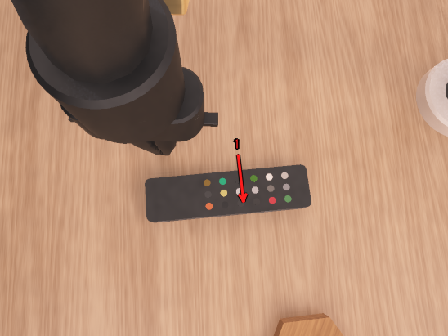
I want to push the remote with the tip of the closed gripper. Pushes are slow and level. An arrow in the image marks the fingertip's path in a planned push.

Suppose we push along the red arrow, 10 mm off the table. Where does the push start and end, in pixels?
From (238, 155) to (243, 201)

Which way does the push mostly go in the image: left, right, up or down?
down

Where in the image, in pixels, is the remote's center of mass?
(227, 193)

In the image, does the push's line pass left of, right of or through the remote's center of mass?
Right of it

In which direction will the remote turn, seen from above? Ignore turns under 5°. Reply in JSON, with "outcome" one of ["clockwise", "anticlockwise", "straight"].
{"outcome": "clockwise"}
